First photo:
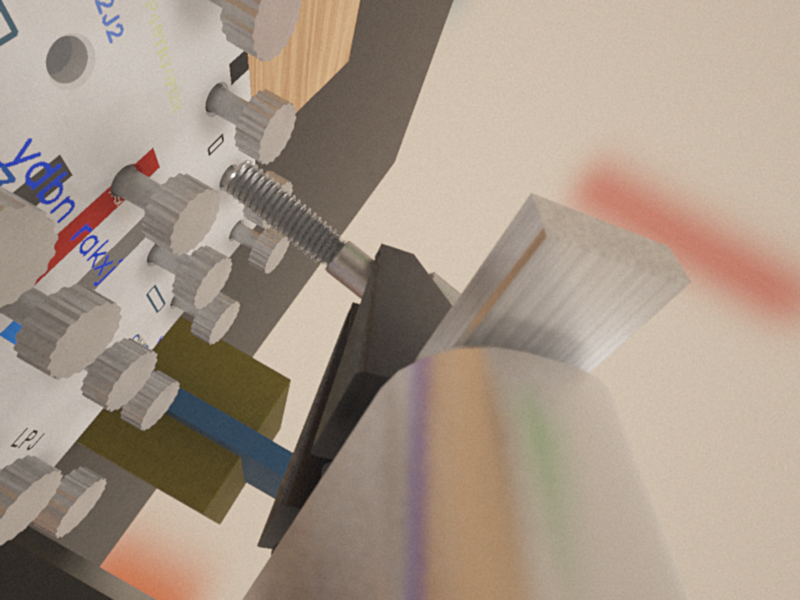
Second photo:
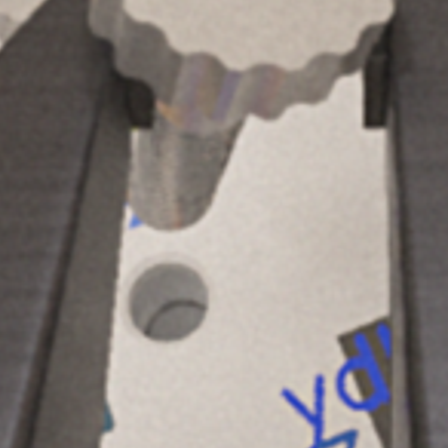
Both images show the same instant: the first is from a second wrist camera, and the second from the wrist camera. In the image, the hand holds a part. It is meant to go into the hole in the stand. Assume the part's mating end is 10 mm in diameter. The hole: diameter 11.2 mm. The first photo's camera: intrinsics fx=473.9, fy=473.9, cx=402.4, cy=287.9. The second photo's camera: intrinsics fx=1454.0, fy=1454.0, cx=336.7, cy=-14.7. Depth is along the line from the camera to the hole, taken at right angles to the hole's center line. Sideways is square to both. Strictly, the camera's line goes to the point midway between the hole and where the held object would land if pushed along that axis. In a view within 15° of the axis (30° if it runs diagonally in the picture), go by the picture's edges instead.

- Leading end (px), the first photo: (236, 175)
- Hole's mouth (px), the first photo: (71, 62)
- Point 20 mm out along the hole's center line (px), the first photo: (146, 105)
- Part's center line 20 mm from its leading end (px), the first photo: (304, 229)
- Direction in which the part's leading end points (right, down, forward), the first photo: [-0.77, -0.62, -0.13]
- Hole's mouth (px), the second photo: (167, 299)
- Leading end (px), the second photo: (169, 190)
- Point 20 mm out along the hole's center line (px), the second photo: (150, 258)
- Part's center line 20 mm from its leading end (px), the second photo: (190, 124)
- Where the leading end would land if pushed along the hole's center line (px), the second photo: (203, 296)
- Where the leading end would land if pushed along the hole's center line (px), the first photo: (74, 82)
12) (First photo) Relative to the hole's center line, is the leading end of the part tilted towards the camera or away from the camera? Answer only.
Towards
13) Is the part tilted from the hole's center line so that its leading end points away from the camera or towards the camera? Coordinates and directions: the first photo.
Towards
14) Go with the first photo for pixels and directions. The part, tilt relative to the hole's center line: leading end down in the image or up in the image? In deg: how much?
Up, 9 degrees
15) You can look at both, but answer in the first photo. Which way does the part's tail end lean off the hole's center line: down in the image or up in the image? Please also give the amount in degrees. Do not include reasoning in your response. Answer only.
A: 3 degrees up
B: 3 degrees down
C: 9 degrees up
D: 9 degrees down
D
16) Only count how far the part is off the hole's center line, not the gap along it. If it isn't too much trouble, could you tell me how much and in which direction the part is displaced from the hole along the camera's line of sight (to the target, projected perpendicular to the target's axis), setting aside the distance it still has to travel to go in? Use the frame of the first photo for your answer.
3 mm away from the camera
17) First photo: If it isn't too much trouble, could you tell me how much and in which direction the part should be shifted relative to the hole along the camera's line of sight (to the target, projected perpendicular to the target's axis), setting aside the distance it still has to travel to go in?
3 mm toward the camera
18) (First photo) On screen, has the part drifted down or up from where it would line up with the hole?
Down
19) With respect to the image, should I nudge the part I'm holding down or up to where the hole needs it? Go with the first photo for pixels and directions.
up
